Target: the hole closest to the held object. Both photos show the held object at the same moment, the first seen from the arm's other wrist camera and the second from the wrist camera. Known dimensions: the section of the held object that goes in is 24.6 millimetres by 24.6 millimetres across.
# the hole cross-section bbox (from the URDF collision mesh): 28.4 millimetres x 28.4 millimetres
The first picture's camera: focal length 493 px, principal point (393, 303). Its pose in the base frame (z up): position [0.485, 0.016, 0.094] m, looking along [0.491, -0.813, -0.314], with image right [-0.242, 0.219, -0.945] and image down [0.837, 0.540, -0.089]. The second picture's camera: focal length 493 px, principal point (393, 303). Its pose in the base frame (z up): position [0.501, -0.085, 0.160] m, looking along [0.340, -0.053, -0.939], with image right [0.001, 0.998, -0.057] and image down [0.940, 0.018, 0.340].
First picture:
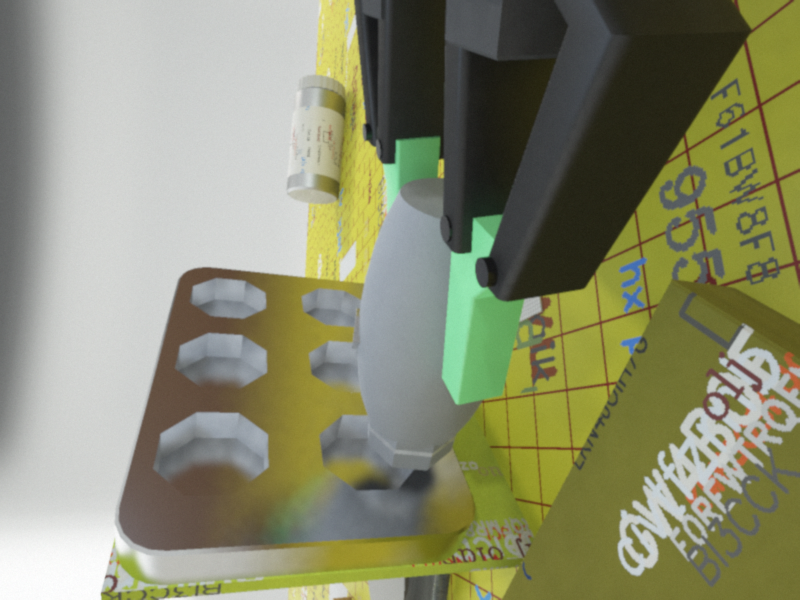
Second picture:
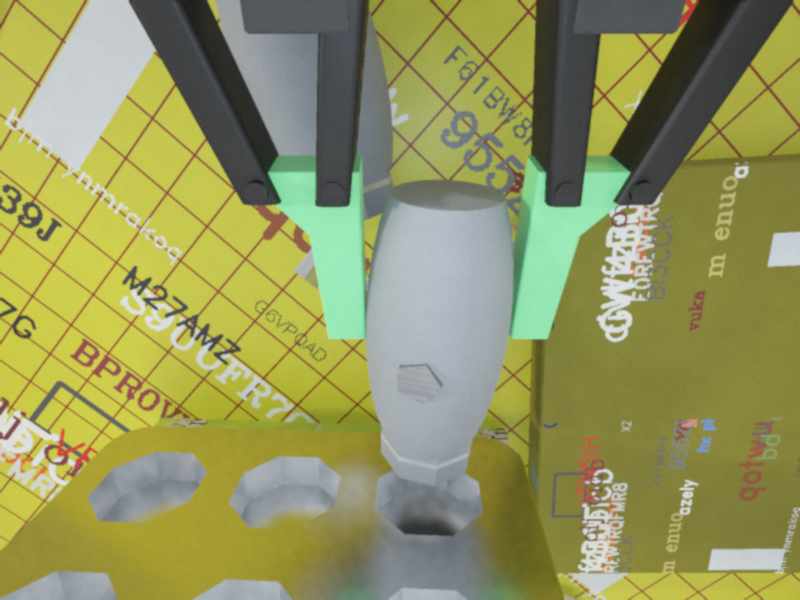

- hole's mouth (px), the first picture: (368, 449)
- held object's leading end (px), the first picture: (408, 436)
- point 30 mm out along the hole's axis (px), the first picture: (392, 372)
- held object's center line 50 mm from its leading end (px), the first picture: (439, 299)
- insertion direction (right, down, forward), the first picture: [-0.24, 0.84, 0.49]
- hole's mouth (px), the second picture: (428, 494)
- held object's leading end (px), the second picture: (426, 452)
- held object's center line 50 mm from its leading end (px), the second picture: (438, 299)
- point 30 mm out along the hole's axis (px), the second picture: (430, 398)
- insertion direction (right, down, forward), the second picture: [0.00, 0.94, 0.34]
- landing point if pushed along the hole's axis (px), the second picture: (425, 467)
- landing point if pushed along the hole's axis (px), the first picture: (404, 448)
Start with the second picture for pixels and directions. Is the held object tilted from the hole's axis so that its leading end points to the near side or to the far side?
far side
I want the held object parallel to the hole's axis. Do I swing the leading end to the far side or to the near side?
near side
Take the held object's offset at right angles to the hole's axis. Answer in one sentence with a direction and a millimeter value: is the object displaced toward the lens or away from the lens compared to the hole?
It is displaced 11.5 mm away from the lens.
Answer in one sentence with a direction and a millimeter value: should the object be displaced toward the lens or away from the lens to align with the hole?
It should be displaced 11.5 mm toward the lens.
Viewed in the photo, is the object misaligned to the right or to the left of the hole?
Left
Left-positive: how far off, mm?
0.9 mm
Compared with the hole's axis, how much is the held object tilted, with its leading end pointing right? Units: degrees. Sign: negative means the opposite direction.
-2
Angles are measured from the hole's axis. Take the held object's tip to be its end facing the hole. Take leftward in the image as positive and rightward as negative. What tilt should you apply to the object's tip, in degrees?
-2°
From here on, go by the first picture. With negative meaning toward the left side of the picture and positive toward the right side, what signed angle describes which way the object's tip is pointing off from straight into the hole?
+5°
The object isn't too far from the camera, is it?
Yes, it is.
